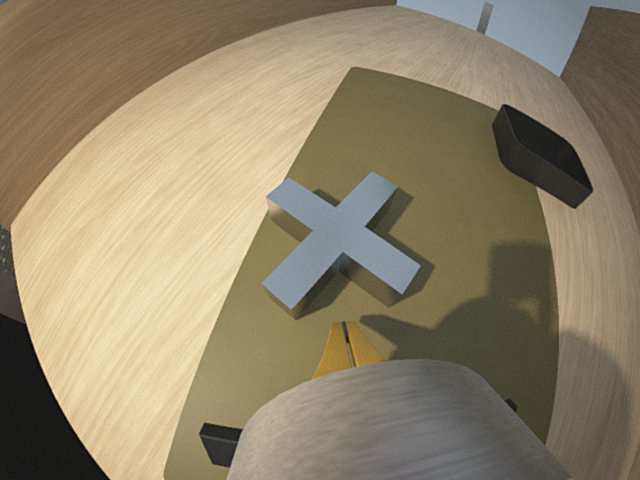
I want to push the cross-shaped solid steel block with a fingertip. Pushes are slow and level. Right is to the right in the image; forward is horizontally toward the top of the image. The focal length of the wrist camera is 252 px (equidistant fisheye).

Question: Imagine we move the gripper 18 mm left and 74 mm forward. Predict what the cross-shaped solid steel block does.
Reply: It slides, and turns clockwise by about 35° (seen from above).

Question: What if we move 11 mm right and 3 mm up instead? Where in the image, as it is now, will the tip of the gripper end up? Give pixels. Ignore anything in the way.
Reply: [363, 323]

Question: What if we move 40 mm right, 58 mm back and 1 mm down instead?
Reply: [411, 412]

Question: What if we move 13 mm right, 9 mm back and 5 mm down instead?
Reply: [364, 339]

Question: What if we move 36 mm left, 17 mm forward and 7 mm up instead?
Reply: [283, 294]

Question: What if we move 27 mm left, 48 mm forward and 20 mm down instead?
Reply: [302, 265]

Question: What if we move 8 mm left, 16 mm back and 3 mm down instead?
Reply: [330, 351]
